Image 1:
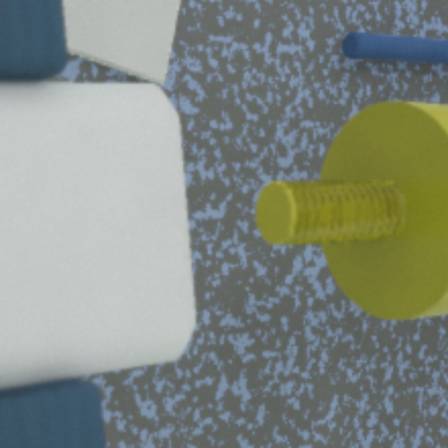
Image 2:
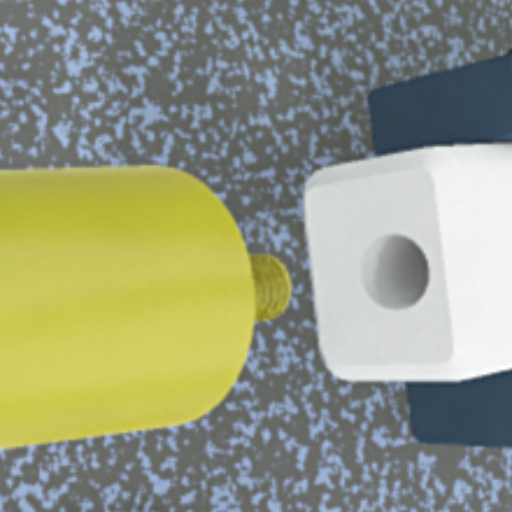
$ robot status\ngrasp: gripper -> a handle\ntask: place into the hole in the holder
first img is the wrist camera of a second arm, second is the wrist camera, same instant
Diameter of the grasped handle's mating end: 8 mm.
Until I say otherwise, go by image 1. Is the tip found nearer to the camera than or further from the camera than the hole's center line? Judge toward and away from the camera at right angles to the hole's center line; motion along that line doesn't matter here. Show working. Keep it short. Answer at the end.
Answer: Image 1: tip at (272, 213), hole at (154, 219)
Image 2: tip at (264, 287), hole at (393, 272)
Let g be the gap along the axis, d the offset away from image 1's camera, and s the offset downward in image 1
s ≈ 0.3 mm
In image 1 it looks 14.2 mm out along the axis: 0.86 g - 0.5 d = 14.2
In image 2 it looks 13.7 mm out along the axis: 0.58 g + 0.82 d - 0.03 s = 13.7
Solving: g = 18.6 mm, d = 3.6 mm
So: further
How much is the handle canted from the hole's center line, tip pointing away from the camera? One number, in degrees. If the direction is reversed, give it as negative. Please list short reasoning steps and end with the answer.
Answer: Tip at (272, 213)
20 mm back along its center line: (397, 210)
If it were straight, that would be at (396, 203)
The difference has a component of 1.1 px nearer to the camera
At about 5.53 px/mm, that's 1.1 / 5.53 = 0.2 mm
Its back end leans asin(0.2 / 20) = 1° that way, so its tip points further from the camera
So: 1
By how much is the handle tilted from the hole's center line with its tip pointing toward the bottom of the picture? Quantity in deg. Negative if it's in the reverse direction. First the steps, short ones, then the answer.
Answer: Tip at (272, 213)
20 mm back along its center line: (397, 210)
If it were straight, that would be at (396, 203)
The difference has a component of 6.8 px toward the bottom of the picture
At about 7.72 px/mm, that's 6.8 / 7.72 = 0.9 mm
Its back end leans asin(0.9 / 20) = 3° that way, so its tip points toward the top of the picture
So: -3
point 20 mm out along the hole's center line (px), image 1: (302, 208)
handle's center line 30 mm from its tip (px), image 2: (65, 303)
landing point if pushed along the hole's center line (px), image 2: (366, 272)
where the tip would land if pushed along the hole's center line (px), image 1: (137, 223)
